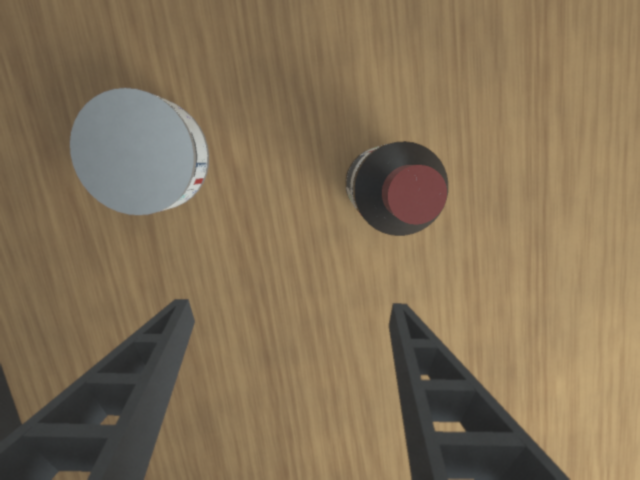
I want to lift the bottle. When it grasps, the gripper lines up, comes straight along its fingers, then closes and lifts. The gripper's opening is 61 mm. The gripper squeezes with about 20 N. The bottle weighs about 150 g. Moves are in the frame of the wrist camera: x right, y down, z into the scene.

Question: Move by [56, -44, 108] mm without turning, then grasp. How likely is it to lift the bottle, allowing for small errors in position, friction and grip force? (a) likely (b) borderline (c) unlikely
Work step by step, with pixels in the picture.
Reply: Open fingertips: [346, 202] and [447, 204]
Their height above the table: 71 mm
Way in: clear.
The fingers overlap it by 26 mm from their tips.
Width at the pads: 52 mm
Once gripped, the pads press on it about 10° from head-on.
Weight: about 150 g
Center of mass: [390, 186]
The pads can hold that.
Answer: a
